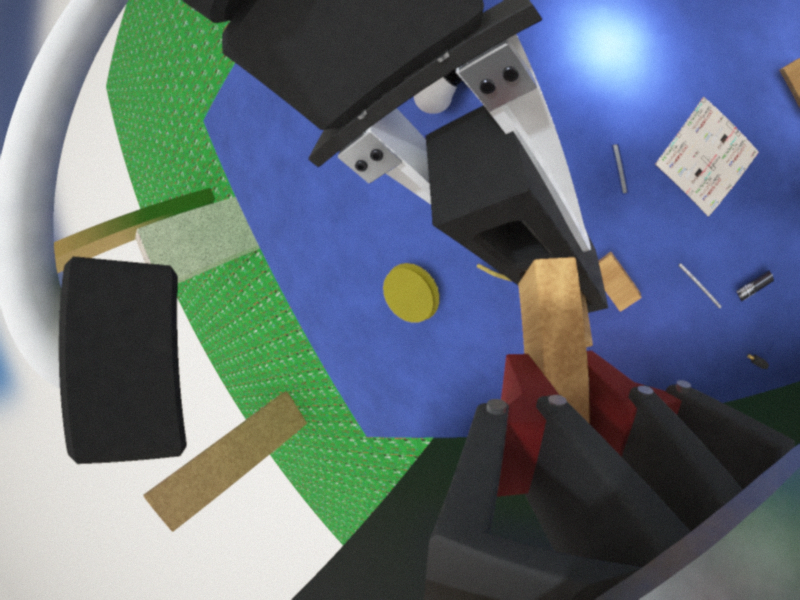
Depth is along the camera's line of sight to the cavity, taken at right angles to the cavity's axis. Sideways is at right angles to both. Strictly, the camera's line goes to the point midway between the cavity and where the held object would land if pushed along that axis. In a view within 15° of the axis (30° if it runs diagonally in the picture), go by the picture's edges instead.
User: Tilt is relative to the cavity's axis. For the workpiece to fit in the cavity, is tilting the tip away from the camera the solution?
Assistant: Yes
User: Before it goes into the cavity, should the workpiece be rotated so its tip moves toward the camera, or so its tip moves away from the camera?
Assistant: It should be rotated so its tip moves away from the camera.
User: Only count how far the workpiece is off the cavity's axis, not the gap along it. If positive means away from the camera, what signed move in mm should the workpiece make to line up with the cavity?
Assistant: +6.8 mm
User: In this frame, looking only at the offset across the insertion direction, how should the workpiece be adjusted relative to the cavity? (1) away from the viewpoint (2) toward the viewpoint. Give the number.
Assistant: 1
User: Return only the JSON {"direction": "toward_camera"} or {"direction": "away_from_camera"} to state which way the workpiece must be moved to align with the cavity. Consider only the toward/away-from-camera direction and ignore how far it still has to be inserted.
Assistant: {"direction": "away_from_camera"}
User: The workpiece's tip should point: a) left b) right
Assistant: a
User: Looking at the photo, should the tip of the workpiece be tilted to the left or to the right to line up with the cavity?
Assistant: To the left.
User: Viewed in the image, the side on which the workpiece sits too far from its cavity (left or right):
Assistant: Right
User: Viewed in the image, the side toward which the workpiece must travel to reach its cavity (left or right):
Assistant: Left
